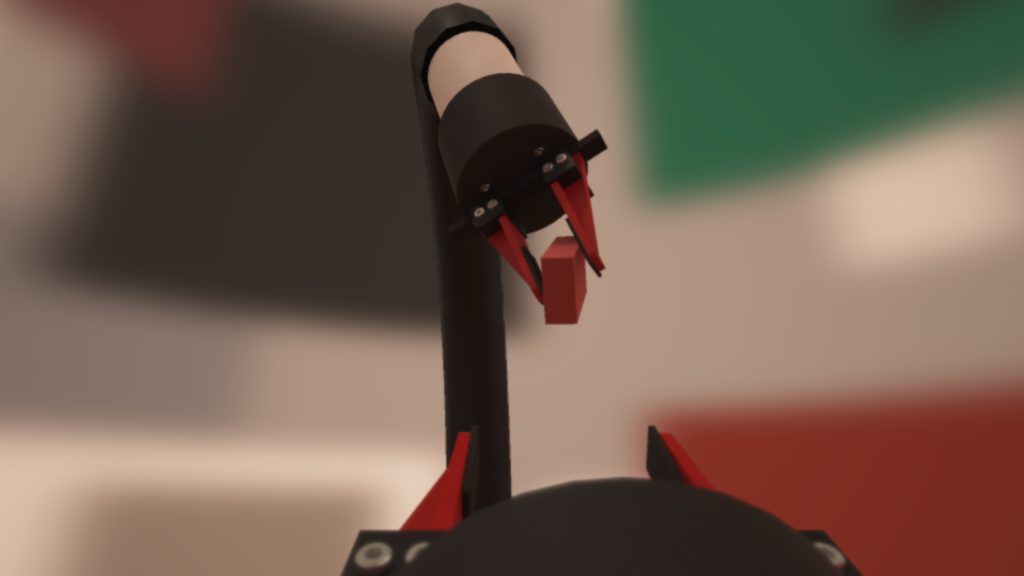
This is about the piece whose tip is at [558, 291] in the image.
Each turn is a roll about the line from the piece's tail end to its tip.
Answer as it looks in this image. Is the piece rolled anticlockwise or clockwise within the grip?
clockwise
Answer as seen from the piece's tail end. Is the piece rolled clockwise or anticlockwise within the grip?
anticlockwise
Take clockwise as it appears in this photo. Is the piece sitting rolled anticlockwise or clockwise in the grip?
clockwise
